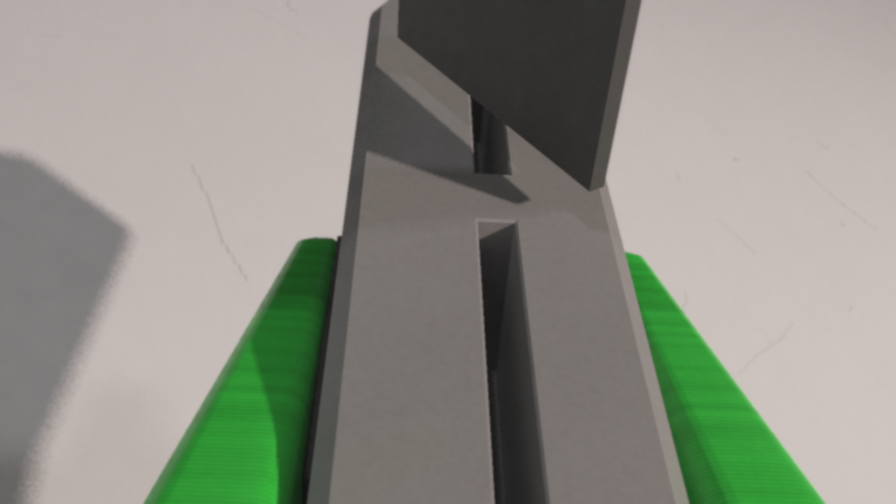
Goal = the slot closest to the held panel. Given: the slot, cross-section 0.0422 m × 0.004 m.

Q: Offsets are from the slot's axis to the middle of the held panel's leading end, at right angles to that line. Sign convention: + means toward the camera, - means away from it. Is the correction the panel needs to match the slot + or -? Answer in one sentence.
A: The correction is -.
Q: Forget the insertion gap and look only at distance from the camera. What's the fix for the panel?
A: Move it away from the camera.
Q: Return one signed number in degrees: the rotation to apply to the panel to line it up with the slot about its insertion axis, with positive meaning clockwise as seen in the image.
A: 32
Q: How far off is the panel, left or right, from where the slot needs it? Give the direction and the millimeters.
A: 1 mm right
